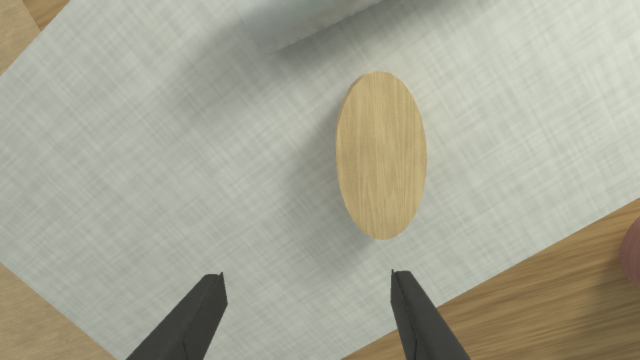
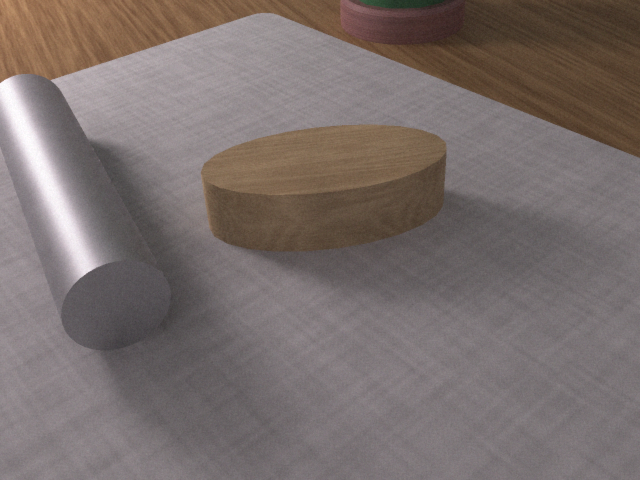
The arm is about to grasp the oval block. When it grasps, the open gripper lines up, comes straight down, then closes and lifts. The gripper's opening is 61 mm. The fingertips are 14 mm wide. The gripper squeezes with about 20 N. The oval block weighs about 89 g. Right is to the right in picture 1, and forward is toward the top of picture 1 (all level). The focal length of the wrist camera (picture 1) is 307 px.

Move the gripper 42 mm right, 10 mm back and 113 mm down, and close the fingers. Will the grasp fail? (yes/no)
no

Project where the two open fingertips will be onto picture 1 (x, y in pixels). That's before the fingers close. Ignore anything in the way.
[333, 200] and [418, 198]

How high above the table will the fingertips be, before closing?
12 mm

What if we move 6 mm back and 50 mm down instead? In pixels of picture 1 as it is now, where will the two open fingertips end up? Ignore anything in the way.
[256, 237] and [371, 234]

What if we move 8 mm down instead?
[231, 275] and [386, 272]

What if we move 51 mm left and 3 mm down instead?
[97, 280] and [254, 278]

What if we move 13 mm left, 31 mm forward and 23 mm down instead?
[205, 189] and [353, 185]

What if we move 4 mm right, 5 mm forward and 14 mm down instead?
[245, 255] and [395, 252]

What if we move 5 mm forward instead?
[224, 277] and [391, 274]

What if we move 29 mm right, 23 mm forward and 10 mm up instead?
[299, 247] and [495, 243]

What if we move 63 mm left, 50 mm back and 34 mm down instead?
[137, 324] and [250, 322]
